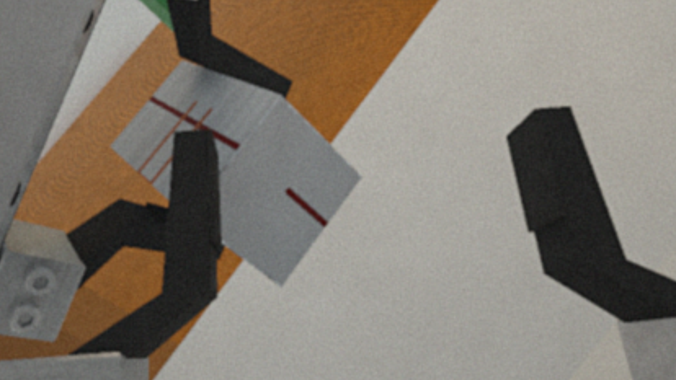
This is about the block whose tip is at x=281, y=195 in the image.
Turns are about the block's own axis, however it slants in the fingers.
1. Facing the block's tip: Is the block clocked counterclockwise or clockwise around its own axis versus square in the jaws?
Clockwise

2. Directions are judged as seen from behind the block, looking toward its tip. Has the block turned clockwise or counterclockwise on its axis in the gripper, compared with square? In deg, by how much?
18.4 deg counterclockwise

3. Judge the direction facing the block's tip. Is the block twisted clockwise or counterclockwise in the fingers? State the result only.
Clockwise

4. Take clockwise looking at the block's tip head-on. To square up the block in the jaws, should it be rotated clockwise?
No
